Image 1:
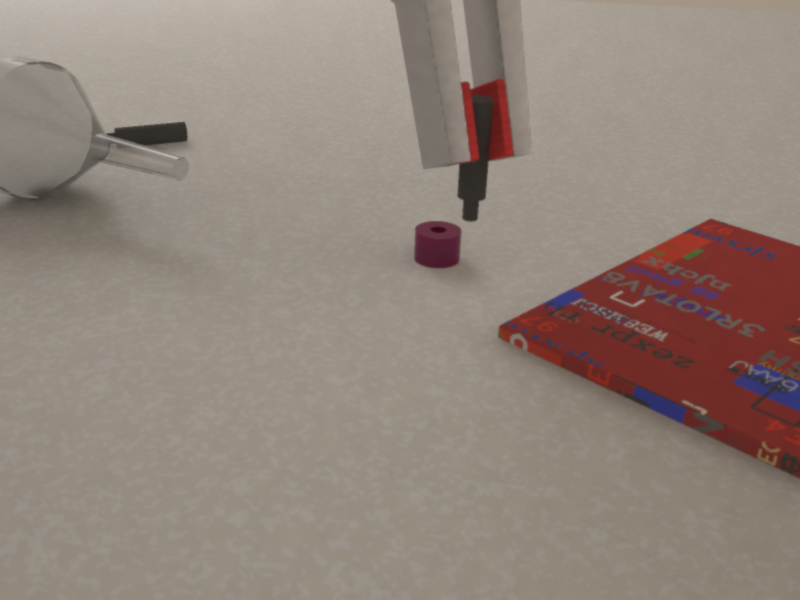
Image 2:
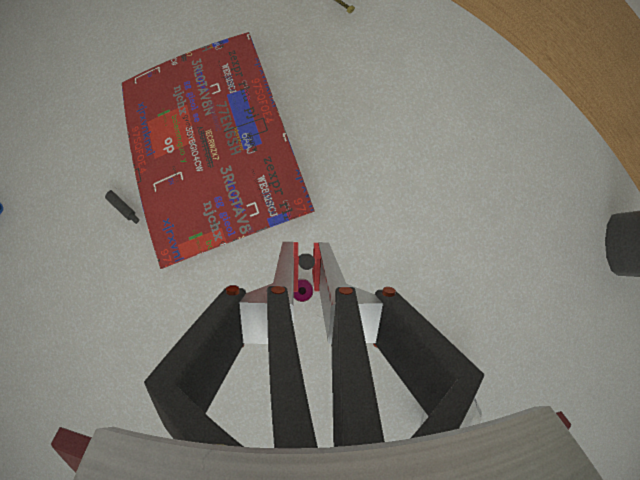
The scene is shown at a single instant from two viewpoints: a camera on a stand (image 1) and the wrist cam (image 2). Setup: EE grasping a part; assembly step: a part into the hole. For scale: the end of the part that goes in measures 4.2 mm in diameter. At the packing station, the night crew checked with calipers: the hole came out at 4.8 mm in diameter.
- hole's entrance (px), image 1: (438, 229)
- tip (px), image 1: (469, 218)
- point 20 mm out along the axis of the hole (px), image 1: (442, 162)
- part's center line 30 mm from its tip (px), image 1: (477, 107)
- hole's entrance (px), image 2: (302, 290)
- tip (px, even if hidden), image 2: (303, 260)
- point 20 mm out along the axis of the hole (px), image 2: (303, 295)
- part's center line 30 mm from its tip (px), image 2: (306, 261)
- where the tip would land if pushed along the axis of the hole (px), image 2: (303, 259)
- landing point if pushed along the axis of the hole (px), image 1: (467, 254)
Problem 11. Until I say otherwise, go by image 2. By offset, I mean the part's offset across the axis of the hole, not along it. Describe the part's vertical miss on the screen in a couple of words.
Too far up
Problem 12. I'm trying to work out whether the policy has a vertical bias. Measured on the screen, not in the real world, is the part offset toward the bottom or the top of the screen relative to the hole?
Top
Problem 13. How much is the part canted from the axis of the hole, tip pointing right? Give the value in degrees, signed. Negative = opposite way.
0
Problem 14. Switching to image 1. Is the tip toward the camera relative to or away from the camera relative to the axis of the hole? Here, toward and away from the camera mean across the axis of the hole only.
toward
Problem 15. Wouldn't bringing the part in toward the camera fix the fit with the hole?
No
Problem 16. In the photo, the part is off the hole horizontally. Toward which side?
The right side
